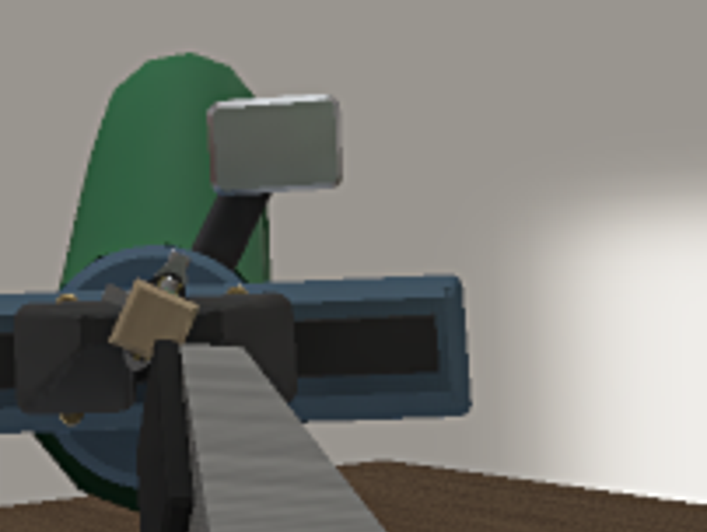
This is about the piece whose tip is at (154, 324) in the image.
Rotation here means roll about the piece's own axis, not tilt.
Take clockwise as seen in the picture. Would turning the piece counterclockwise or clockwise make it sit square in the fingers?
Counterclockwise
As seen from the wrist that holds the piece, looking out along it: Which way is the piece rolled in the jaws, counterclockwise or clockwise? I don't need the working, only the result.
Counterclockwise
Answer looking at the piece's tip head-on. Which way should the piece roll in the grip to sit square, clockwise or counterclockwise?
Counterclockwise
